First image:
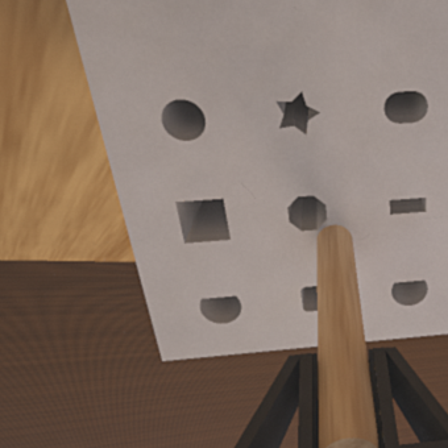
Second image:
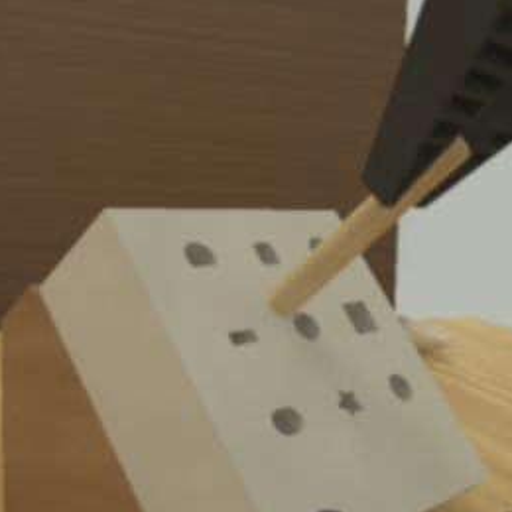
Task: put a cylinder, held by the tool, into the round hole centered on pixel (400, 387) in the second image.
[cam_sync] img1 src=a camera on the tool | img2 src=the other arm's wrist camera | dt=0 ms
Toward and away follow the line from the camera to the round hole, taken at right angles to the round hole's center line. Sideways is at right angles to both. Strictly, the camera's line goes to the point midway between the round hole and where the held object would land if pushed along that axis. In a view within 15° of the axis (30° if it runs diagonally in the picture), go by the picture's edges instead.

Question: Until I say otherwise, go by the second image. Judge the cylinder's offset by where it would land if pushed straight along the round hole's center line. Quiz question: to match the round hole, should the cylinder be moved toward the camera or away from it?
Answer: Away from it
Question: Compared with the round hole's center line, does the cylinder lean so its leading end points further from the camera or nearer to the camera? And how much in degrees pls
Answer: 0 deg
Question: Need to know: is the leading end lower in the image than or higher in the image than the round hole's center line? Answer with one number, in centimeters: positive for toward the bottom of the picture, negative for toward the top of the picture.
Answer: -3.36
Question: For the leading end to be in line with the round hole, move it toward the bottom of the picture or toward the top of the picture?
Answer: Down
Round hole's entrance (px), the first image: (183, 120)
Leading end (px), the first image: (334, 240)
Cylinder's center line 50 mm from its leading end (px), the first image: (346, 412)
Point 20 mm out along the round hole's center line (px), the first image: (158, 157)
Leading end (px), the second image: (279, 304)
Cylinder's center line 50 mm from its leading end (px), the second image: (427, 167)
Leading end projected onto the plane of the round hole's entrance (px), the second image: (279, 304)
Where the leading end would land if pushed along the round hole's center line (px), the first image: (334, 240)
